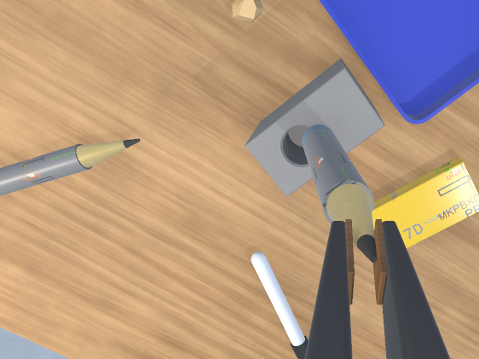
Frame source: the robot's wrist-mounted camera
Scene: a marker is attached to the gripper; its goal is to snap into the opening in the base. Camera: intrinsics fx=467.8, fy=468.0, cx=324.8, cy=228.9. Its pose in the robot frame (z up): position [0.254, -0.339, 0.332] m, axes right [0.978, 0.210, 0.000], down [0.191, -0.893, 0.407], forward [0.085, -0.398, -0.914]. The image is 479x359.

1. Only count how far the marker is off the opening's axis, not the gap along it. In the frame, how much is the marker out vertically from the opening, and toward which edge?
3.9 mm, toward the top edge
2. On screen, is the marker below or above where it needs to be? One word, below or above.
above
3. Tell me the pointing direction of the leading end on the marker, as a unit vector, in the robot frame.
[-0.11, -0.03, -0.99]
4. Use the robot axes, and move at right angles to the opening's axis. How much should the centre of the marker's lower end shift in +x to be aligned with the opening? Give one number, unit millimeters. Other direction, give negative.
-8.5
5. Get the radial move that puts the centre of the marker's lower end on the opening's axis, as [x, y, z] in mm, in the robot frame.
[-8.5, -5.8, 0.0]
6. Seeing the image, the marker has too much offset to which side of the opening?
The right
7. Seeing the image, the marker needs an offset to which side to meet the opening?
The left
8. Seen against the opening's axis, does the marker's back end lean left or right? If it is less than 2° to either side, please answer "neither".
right
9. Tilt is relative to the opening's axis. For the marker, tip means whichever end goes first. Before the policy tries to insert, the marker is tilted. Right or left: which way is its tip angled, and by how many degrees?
Left, 6.8 degrees
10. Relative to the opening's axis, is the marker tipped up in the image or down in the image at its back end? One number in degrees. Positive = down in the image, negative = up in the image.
-0.4
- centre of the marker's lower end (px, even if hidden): (318, 140)
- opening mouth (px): (301, 146)
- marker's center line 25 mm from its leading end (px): (323, 151)
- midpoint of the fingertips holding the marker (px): (362, 235)
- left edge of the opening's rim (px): (282, 146)
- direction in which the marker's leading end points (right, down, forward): [-0.12, -0.40, 0.91]
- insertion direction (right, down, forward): [0.00, -0.41, 0.91]
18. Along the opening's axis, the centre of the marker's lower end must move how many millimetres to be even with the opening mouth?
Can't tell exactly from nearly end-on: about 0 to 14 mm. A look from the side would help.
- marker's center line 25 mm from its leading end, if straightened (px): (317, 152)
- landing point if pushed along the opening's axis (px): (318, 139)
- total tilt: 6.8°
